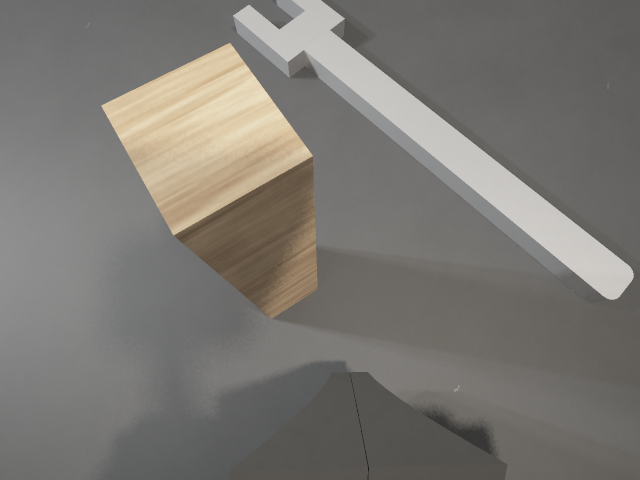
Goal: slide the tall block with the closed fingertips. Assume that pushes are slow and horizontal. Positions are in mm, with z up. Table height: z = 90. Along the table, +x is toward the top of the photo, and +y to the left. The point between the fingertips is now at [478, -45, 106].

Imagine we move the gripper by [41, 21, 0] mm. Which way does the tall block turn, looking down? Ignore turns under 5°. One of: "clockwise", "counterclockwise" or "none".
counterclockwise
